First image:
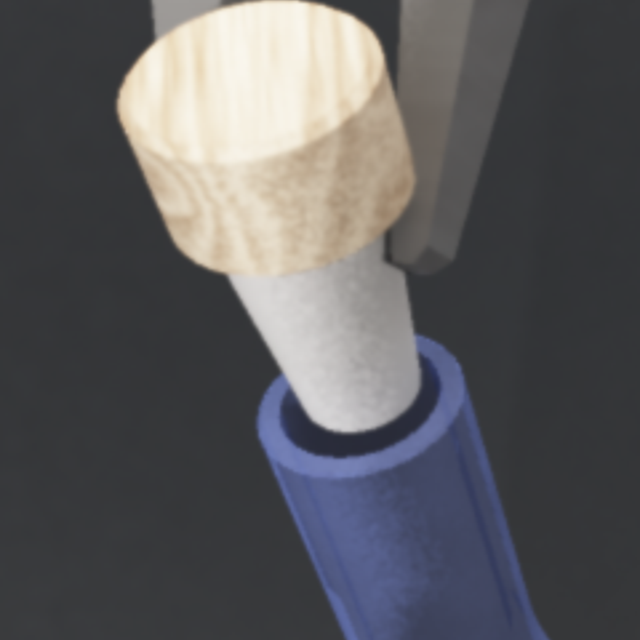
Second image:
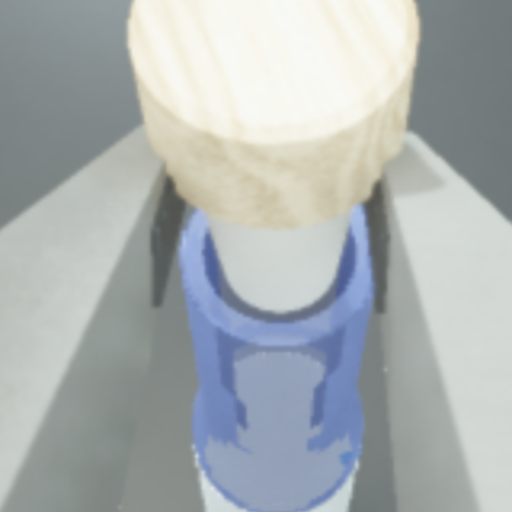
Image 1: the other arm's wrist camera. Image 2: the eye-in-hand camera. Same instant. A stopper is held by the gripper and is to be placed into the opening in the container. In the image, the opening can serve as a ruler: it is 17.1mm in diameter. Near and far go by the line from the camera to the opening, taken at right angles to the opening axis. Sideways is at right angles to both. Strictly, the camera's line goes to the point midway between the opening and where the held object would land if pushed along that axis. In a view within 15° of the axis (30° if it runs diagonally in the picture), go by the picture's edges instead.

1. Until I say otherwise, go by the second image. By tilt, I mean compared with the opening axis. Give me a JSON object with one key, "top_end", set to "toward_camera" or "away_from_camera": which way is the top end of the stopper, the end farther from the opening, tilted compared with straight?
{"top_end": "away_from_camera"}
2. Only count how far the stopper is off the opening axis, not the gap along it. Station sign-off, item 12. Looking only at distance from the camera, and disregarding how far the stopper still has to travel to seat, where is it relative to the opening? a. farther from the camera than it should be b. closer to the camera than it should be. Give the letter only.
b
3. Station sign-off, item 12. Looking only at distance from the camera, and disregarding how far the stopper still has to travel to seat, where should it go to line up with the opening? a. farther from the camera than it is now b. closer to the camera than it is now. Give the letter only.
a
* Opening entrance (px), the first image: x=360, y=398
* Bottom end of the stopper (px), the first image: x=362, y=388
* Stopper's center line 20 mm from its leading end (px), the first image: x=312, y=249
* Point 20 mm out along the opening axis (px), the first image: x=309, y=255
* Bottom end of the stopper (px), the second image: x=280, y=259
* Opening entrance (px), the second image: x=279, y=251
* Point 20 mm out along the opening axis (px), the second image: x=280, y=158
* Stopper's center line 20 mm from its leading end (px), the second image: x=277, y=161
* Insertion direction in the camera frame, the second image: [-0.02, 0.53, 0.85]
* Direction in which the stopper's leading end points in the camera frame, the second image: [0.00, 0.56, 0.83]
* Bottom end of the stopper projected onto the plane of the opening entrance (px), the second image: x=280, y=261
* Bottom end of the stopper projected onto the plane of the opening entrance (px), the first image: x=363, y=390
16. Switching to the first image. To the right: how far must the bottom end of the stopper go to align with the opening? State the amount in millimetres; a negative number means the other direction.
-0.5
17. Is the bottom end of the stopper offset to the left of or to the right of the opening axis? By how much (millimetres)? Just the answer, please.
0.5 mm right
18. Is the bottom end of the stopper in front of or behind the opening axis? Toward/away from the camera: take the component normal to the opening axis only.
Behind
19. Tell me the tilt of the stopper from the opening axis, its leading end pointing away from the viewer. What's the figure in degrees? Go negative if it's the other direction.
2
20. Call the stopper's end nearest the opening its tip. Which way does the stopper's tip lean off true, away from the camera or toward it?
Away
